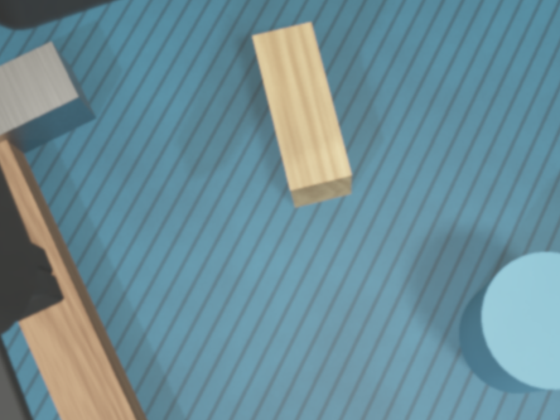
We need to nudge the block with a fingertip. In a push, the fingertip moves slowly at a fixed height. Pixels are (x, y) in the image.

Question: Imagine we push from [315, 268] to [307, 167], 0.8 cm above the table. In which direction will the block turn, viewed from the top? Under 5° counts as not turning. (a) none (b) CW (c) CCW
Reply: a
